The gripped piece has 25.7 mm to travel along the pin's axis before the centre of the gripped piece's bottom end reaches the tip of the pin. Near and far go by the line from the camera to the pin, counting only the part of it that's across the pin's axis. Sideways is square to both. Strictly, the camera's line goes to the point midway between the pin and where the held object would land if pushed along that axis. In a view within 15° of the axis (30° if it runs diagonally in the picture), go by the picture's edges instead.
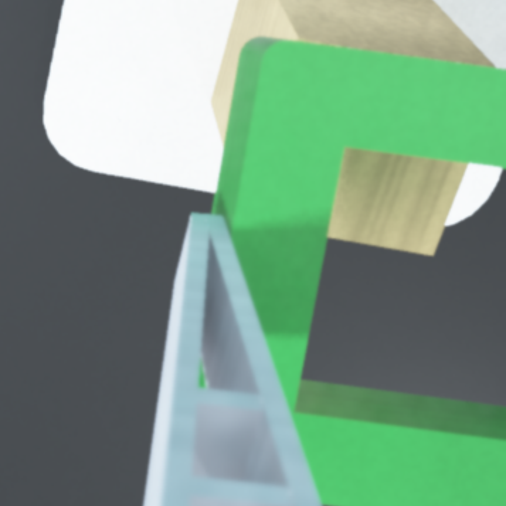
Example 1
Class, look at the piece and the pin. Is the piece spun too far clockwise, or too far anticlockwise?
anticlockwise

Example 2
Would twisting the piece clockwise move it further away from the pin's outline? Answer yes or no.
No

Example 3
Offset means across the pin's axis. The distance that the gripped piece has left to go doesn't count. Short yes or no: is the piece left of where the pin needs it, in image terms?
Yes

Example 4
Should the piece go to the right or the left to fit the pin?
It should go to the right.

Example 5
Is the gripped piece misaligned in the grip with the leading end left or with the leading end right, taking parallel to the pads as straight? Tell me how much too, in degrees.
Right, 2°

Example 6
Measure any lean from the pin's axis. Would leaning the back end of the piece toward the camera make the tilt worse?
Yes

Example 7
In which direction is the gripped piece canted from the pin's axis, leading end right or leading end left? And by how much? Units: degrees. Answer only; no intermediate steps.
Left, 11°

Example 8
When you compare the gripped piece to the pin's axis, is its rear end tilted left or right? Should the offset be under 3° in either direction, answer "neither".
Right

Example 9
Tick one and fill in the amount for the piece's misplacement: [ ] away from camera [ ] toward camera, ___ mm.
Away from camera, 0.8 mm

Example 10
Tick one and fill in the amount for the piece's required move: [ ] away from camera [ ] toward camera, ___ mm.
Toward camera, 0.8 mm
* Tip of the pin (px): (368, 151)
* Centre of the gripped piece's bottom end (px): (413, 273)
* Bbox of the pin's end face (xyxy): [243, 38, 504, 255]
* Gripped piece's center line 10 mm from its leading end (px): (452, 299)
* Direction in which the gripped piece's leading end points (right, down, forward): [0.01, -0.19, 0.98]
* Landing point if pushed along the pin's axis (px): (357, 163)
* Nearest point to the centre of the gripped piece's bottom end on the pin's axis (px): (427, 259)
